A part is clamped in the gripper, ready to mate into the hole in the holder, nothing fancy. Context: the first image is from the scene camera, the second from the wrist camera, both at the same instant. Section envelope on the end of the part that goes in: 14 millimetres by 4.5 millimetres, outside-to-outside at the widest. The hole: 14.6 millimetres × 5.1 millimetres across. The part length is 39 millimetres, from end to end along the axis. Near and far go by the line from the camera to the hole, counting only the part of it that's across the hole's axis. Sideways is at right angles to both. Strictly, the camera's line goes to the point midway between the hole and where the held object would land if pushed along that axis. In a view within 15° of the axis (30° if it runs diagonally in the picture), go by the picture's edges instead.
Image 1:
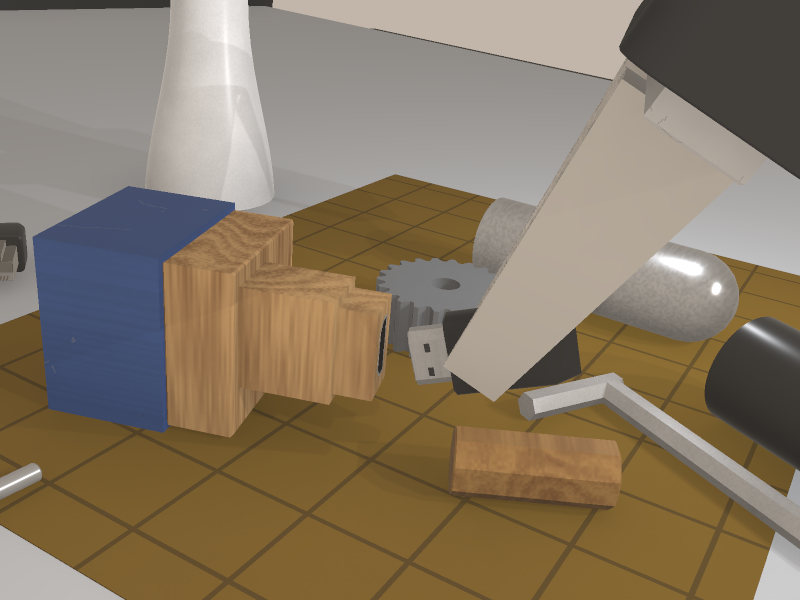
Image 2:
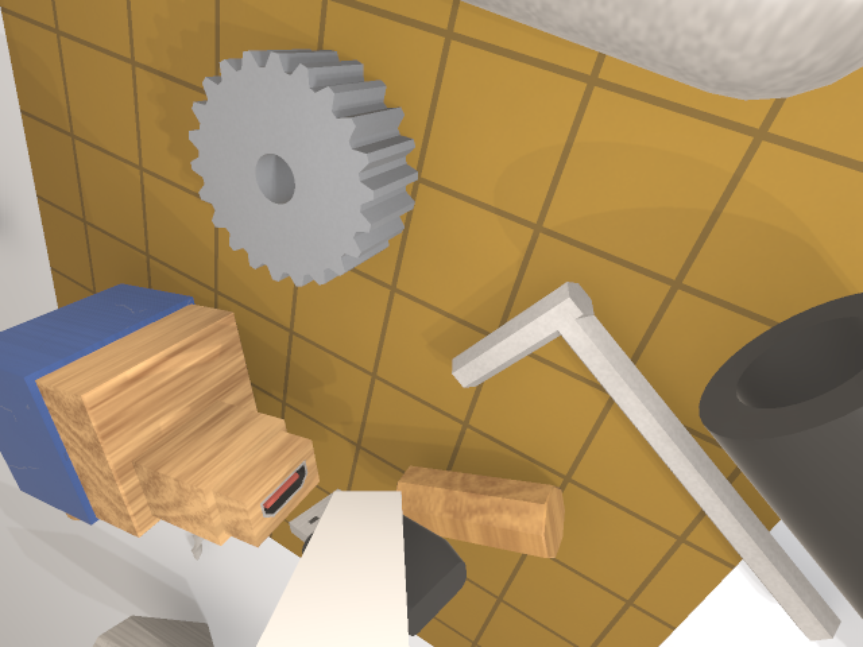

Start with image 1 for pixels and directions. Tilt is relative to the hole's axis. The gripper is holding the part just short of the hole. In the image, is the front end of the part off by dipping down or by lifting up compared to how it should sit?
down
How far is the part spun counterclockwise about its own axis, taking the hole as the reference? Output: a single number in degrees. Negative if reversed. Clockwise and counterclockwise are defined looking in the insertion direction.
-2
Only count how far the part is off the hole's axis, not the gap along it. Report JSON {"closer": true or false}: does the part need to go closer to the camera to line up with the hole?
{"closer": false}
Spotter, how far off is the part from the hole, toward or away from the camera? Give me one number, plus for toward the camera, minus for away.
+2.9 mm
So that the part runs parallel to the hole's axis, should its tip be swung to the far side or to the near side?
Near side
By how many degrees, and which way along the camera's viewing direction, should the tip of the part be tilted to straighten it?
3° toward the camera
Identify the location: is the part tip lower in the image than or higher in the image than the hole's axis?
Lower
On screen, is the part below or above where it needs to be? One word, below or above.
below
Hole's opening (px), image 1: (381, 347)
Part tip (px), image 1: (412, 357)
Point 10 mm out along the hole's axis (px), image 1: (421, 354)
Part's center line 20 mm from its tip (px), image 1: (496, 348)
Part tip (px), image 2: (315, 512)
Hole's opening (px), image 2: (286, 491)
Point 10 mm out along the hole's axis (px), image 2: (320, 503)
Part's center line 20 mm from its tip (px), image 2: (372, 551)
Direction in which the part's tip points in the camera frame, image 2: [-0.73, -0.18, 0.66]
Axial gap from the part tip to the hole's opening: 8.4 mm
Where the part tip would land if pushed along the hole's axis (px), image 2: (287, 501)
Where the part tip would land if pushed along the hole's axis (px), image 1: (378, 351)
